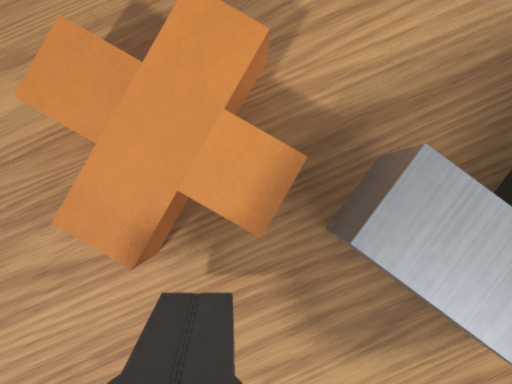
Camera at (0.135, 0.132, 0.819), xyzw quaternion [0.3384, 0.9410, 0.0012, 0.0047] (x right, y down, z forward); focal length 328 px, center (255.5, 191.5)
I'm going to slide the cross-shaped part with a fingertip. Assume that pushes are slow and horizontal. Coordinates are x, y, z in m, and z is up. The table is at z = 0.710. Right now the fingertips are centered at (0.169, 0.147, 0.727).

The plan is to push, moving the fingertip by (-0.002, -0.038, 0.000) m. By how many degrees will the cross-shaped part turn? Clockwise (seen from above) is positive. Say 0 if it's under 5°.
28
